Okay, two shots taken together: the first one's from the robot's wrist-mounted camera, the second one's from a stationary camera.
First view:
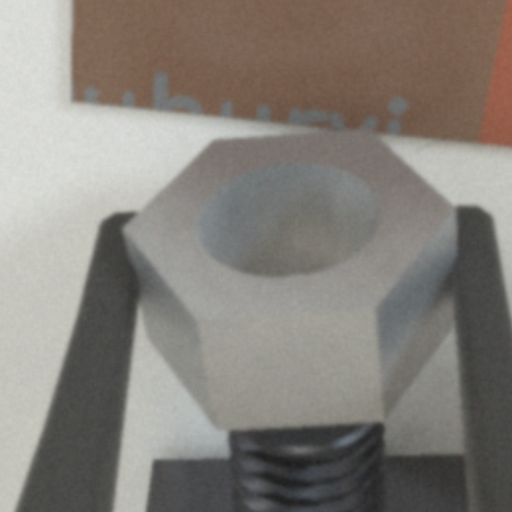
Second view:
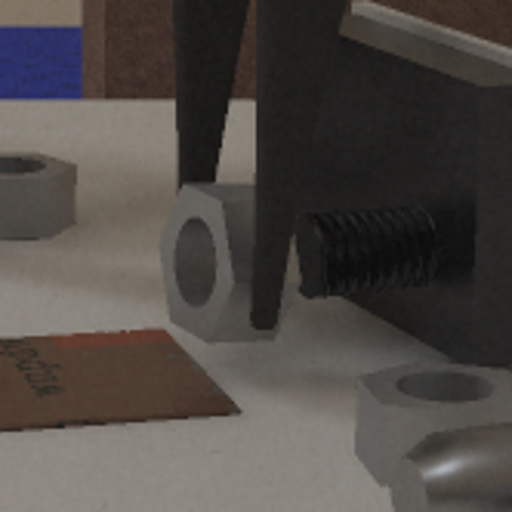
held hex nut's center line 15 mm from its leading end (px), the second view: [203, 262]
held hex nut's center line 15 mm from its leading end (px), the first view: [290, 231]
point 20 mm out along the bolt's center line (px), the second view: [223, 265]
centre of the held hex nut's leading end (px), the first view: [302, 330]

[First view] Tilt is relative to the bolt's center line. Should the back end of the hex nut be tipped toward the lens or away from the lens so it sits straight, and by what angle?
Away from the lens, 5°

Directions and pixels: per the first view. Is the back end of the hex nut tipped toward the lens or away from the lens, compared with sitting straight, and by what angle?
Toward the lens, 5°
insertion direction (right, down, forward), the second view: [0.91, -0.09, 0.40]
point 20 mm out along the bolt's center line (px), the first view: [298, 264]

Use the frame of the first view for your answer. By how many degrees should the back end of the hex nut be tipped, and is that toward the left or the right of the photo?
3°, toward the right.
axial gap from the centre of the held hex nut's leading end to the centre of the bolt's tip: 10 mm
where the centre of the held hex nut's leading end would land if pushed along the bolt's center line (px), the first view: [305, 397]
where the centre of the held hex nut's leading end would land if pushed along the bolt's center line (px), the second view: [303, 257]
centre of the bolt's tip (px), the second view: [304, 257]

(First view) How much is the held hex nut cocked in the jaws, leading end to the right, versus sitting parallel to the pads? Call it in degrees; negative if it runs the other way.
3
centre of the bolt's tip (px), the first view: [304, 397]
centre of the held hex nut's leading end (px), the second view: [262, 261]

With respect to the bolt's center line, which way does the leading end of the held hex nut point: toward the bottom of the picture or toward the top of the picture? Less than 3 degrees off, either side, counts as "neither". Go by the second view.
down

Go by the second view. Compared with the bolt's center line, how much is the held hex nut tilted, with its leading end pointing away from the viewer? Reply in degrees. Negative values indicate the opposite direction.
4
